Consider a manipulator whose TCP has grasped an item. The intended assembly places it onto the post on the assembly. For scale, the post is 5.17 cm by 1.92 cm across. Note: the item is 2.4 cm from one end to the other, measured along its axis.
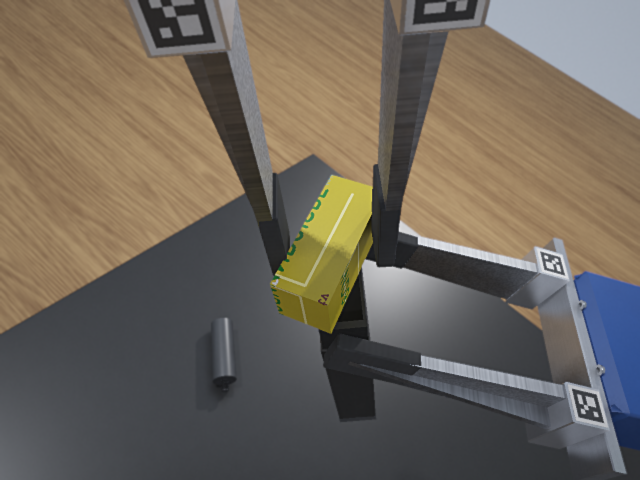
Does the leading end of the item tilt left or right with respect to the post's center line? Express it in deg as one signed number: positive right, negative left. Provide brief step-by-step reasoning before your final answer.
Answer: Leading end at [332, 267]
20 mm back along its center line: [330, 240]
If it were straight, that would be at [327, 238]
The difference has a component of 2.3 px right
At about 2.62 px/mm, that's 2.3 / 2.62 = 0.9 mm
Its tail end leans asin(0.9 / 20) = 3° that way, so its leading end points left
Final answer: -3
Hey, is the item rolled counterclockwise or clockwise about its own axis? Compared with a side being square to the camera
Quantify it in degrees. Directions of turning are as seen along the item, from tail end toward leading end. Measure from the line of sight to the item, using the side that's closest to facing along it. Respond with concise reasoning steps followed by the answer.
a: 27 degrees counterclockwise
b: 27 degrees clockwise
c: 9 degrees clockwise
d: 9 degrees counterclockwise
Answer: Across its leading end, its midline runs from [308, 259] to [357, 276]
Square to the camera, that would run from [305, 269] to [359, 265]
So it's rolled about 27° clockwise
Final answer: b
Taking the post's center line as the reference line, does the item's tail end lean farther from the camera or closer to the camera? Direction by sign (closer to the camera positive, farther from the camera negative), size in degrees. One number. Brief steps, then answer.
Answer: If it were straight, the item would be seen about 34° from end-on
It's seen about 31° from end-on
Its tail end leans 34 - 31 = 3° closer to the camera, so its leading end points farther from the camera
Final answer: +3
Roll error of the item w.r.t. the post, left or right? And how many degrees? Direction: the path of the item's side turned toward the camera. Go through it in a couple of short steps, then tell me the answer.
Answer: Across its leading end, its midline runs from [308, 259] to [357, 276]
Matched to the post, that would run from [305, 269] to [359, 265]
So it's rolled about 27° left
Final answer: Left, 27 degrees
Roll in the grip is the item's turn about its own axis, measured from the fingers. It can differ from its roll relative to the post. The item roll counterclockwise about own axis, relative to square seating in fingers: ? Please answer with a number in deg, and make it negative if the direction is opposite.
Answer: -27
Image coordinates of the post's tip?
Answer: [338, 273]
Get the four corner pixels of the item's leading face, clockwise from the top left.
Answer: [333, 211], [380, 225], [331, 334], [279, 313]
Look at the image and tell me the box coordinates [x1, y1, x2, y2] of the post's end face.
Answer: [313, 224, 367, 331]
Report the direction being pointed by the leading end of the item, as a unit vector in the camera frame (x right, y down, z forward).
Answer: [0.06, 0.56, 0.83]
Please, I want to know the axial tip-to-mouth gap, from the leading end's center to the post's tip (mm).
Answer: 5.9 mm
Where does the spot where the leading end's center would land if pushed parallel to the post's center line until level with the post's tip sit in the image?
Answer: [333, 275]
